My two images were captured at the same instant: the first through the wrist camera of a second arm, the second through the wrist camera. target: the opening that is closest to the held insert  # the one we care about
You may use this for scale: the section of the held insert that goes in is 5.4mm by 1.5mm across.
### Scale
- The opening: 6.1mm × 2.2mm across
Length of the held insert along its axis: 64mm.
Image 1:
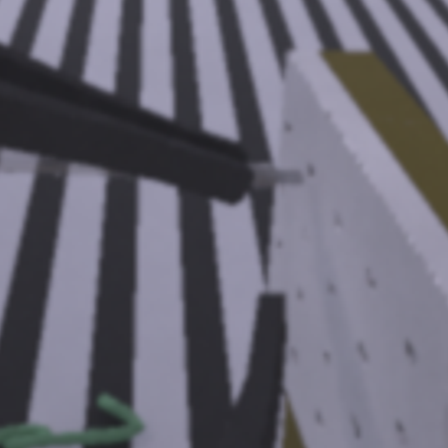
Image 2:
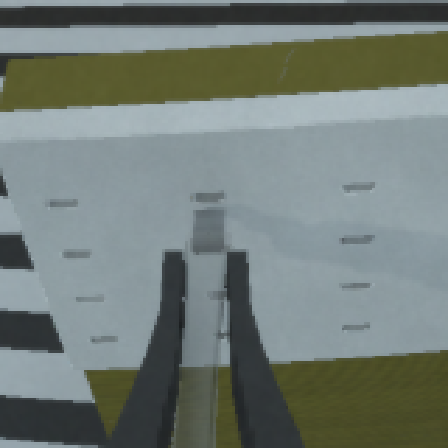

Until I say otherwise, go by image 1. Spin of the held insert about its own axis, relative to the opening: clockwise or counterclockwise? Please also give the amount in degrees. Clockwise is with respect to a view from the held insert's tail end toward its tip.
Hard to tell from this view: probably between 19 deg clockwise and 10 deg counterclockwise. I'd look again from closer, or from another side.
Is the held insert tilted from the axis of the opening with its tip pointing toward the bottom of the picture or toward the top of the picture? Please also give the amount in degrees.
4 deg down
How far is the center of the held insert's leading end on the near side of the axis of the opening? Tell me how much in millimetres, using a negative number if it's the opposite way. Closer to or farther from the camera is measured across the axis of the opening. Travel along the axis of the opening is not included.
0
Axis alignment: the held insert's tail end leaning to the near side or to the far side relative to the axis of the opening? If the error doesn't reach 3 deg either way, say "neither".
neither
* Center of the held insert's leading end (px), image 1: (301, 178)
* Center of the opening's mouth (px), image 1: (310, 171)
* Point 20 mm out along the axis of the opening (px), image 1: (217, 171)
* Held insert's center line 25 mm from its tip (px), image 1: (183, 171)
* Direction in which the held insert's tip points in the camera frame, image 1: [0.97, 0.09, 0.23]
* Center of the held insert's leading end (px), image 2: (210, 211)
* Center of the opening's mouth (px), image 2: (208, 198)
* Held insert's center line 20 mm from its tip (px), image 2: (204, 302)
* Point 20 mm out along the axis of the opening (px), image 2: (207, 291)
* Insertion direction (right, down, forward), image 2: [0.01, -0.62, 0.78]
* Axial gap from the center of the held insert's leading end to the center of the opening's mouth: 2 mm
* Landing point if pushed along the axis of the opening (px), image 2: (210, 203)
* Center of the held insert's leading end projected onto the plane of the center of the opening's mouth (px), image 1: (310, 178)
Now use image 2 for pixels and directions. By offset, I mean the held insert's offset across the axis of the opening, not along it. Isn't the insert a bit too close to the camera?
No
